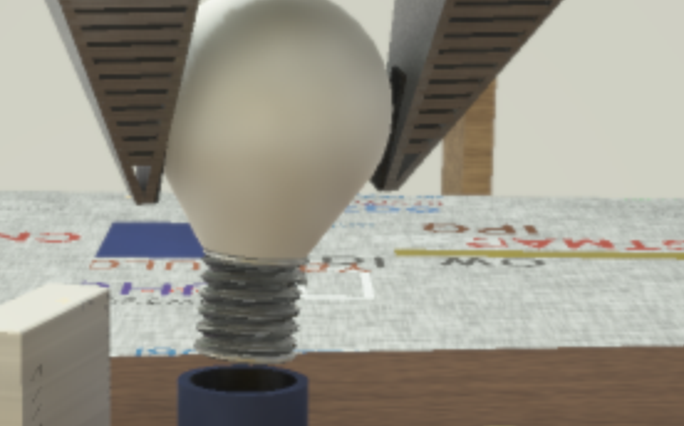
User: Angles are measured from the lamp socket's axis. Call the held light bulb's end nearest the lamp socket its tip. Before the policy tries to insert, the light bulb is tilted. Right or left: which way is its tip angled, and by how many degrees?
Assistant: Left, 5 degrees

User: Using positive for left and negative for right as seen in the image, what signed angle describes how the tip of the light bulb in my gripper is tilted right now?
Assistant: 5°

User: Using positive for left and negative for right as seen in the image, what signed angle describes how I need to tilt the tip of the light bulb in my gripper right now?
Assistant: -5°
